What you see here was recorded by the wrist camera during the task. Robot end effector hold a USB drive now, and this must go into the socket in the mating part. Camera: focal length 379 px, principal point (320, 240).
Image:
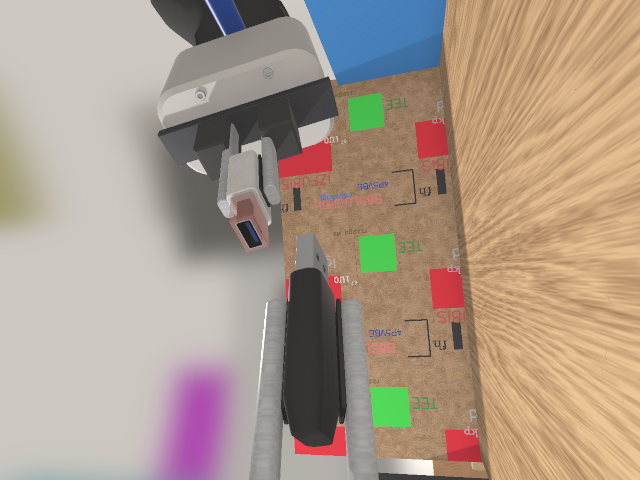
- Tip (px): (312, 248)
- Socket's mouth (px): (249, 234)
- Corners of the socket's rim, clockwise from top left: (235, 223), (249, 219), (262, 244), (249, 248)
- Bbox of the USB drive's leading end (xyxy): [296, 231, 327, 263]
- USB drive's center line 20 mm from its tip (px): (312, 314)
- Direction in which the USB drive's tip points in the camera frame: [-0.01, -0.73, 0.68]
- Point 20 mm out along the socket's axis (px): (249, 278)
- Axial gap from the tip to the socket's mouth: 28.7 mm
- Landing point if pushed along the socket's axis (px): (301, 184)

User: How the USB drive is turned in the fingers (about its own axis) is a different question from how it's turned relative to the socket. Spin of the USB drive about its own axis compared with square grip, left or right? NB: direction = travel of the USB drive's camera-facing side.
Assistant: Left

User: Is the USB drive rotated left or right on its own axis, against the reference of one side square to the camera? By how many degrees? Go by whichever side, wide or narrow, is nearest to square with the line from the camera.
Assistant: Left, 20 deg

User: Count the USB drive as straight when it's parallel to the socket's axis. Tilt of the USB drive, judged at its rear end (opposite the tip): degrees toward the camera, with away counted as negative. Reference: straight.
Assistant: -4°

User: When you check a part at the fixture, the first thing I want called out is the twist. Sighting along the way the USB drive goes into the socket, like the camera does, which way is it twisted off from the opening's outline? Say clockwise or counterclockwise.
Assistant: counterclockwise

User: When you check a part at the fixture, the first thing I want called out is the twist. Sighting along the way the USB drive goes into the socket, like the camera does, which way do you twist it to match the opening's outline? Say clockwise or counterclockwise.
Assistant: clockwise

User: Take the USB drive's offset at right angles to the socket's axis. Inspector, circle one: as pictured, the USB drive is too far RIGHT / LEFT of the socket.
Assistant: Right

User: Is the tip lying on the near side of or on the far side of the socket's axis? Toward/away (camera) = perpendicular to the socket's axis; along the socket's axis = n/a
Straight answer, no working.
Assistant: Near side

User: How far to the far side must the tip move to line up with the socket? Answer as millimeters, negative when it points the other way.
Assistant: 19.5

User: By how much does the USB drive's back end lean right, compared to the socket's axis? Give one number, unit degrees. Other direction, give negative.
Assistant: -7

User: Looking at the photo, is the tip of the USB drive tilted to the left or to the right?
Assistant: To the right.
